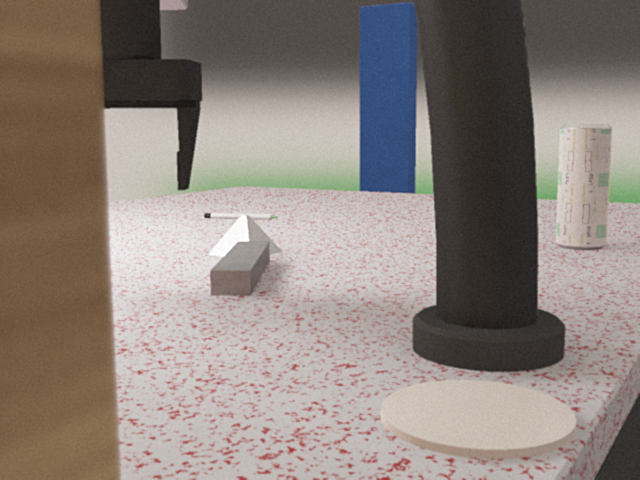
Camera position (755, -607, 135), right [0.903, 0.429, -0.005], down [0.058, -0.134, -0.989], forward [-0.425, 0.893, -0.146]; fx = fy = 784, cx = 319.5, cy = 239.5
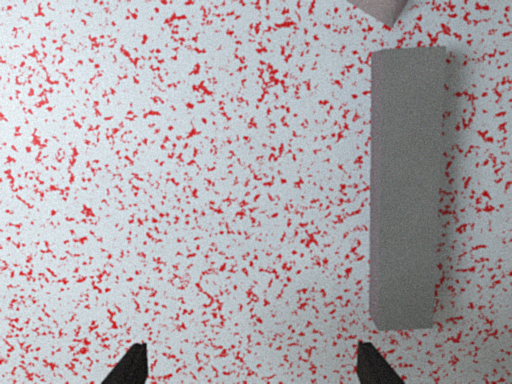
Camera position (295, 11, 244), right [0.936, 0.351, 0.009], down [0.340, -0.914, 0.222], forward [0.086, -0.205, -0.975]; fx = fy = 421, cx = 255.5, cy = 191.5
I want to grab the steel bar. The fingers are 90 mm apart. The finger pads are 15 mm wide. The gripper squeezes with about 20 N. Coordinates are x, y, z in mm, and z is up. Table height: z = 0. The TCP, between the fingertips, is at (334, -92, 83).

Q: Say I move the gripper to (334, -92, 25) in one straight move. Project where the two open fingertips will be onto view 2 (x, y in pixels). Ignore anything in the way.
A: (172, 296) and (332, 295)

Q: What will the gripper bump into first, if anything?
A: Nothing
